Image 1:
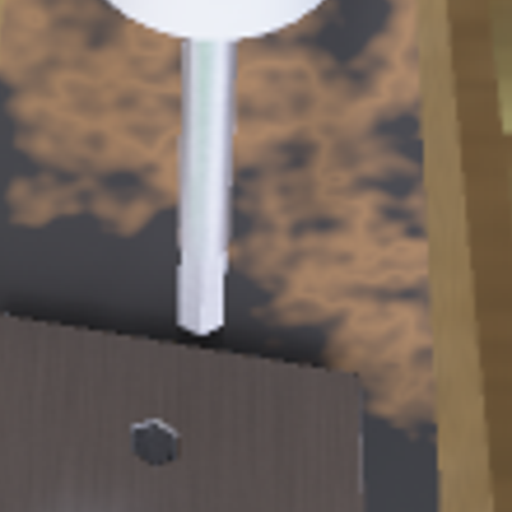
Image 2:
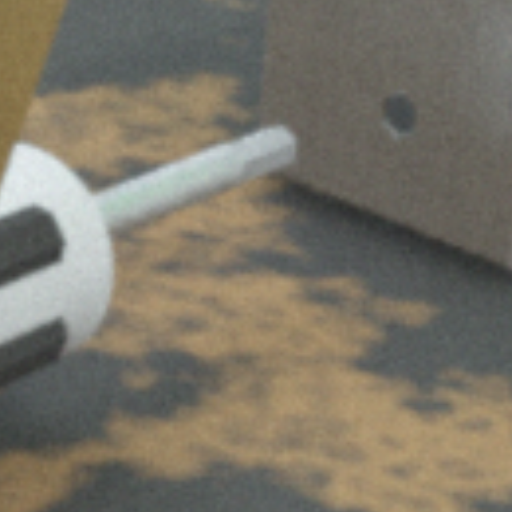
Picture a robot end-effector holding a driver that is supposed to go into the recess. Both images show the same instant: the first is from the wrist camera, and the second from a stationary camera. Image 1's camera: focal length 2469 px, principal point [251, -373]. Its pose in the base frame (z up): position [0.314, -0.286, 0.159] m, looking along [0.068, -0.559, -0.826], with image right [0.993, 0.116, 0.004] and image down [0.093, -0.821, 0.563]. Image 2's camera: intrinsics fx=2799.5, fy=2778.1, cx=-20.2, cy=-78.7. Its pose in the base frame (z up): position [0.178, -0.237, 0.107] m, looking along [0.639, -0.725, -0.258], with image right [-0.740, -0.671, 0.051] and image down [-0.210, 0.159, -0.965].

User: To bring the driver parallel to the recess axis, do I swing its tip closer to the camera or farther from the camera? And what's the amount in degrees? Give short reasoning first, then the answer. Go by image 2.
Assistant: If it were straight, the driver would be seen about 46° from end-on
It's seen about 34° from end-on
Its rear end leans 46 - 34 = 12° closer to the camera, so its tip points farther from the camera
Final answer: Closer, 12°

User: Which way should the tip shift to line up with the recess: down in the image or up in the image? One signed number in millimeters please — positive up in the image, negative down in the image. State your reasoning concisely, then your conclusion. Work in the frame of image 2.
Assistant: Tip at [280, 145], recess at [398, 114]
Gap along the axis ≈ 17.7 mm
Pushed straight in, it lands at [398, 115]
Its miss has a component of 0.3 px down in the image
Scale that way ≈ 9.58 px/mm
Offset = 0.3 / 9.58 = 0.0 mm
Final answer: 0.0

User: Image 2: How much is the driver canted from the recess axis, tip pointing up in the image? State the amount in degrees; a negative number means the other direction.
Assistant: 4

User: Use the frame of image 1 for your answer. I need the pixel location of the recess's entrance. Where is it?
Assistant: [154, 442]

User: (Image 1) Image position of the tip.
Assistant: [200, 316]

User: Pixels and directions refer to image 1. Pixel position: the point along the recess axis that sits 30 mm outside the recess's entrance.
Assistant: [235, 222]

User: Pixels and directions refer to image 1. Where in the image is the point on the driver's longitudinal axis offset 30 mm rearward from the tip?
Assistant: [209, 74]

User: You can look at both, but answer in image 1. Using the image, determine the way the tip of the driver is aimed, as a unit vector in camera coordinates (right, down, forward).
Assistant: [-0.03, 0.81, 0.58]

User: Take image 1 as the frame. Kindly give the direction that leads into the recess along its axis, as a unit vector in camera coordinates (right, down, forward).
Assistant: [-0.25, 0.80, 0.54]

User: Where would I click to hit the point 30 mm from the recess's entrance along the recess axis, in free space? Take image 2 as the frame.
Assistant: [192, 167]

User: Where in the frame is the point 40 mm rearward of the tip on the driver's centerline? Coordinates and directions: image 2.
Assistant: [46, 241]

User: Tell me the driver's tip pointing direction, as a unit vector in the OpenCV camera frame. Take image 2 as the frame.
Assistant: [0.61, -0.15, 0.78]

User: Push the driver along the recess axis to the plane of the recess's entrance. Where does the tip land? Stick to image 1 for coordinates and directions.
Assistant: [154, 442]

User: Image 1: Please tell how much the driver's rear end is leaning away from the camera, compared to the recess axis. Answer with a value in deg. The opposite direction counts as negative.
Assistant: -5

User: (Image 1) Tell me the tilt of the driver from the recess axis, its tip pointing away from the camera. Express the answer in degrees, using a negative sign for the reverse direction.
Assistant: 5

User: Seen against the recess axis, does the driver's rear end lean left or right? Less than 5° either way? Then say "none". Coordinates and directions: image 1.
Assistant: Left

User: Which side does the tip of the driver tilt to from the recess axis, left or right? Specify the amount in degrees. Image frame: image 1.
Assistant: Right, 12°
